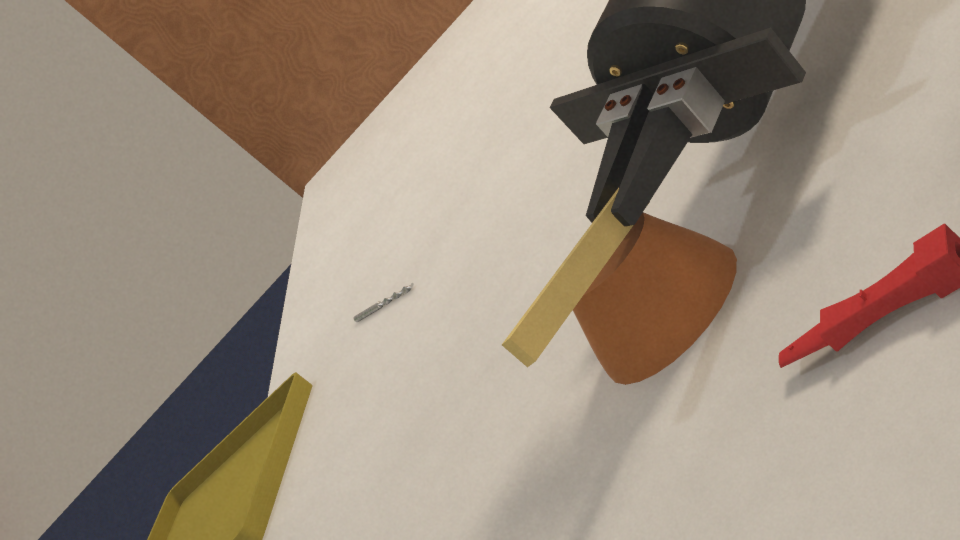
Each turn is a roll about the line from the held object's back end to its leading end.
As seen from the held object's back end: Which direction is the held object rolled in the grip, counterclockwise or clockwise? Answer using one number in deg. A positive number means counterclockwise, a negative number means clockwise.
-21
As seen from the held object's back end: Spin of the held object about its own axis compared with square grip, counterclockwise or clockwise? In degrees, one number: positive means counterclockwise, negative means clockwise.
-21
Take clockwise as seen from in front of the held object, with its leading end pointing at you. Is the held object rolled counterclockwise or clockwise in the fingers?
Counterclockwise
